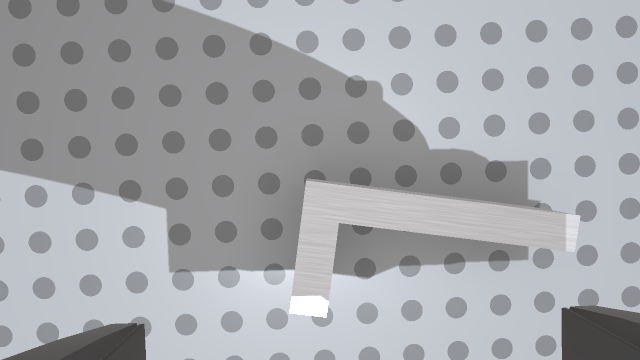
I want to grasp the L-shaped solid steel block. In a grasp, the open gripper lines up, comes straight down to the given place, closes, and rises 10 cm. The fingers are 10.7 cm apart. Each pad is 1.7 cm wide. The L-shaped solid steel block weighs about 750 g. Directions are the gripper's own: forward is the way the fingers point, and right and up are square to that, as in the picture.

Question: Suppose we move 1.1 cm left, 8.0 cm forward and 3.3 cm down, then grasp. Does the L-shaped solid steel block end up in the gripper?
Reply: No.

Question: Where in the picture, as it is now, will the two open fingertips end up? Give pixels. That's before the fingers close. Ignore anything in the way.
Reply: (205, 334) and (424, 325)

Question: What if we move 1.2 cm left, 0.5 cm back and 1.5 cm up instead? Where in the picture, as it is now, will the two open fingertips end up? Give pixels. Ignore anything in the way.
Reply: (85, 306) and (527, 290)

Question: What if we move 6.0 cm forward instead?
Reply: (213, 279) and (462, 271)
